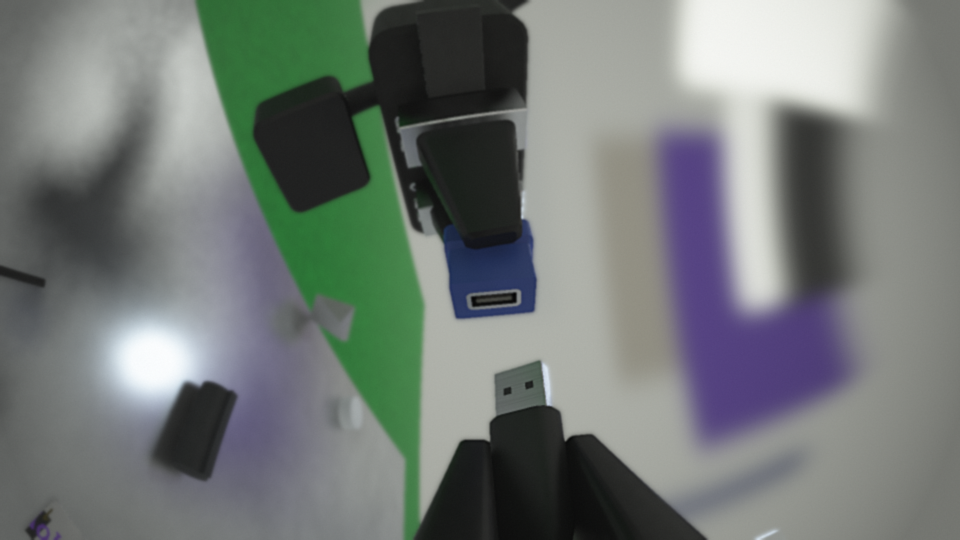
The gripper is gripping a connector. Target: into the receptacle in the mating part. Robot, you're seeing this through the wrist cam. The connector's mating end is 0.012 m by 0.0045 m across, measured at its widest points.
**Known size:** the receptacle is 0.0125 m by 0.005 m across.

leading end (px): (520, 370)
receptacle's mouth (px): (494, 299)
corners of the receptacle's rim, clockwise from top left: (470, 296), (517, 291), (516, 303), (472, 307)
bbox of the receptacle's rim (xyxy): [470, 291, 517, 307]
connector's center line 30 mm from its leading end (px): (530, 497)
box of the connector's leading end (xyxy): [493, 358, 547, 381]
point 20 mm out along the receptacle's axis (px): (500, 364)
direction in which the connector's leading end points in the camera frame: [-0.01, -0.69, 0.72]
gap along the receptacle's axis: 22.6 mm
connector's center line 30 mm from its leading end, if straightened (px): (536, 498)
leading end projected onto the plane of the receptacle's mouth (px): (510, 295)
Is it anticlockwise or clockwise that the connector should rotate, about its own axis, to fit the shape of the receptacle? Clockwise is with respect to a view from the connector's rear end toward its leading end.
clockwise
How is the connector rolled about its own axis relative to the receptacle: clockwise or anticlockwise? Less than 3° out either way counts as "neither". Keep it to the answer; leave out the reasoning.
anticlockwise
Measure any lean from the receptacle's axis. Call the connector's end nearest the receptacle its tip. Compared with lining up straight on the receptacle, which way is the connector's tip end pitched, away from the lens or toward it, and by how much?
Away from the lens, 3°
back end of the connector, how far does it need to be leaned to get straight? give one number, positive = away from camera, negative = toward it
+3°
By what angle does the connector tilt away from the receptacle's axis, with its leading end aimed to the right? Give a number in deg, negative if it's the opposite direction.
+2
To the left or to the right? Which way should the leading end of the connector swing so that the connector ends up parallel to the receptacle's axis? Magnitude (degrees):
left, 2°
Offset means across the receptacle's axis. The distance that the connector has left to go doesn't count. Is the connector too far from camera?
No
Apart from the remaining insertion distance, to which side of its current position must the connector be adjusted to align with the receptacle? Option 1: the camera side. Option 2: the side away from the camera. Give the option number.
2
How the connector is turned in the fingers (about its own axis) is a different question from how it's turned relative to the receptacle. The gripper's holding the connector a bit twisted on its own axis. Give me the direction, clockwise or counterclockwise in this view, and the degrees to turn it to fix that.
Clockwise, 30°
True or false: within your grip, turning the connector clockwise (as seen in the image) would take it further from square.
False
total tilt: 4°
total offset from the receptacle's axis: 4.5 mm
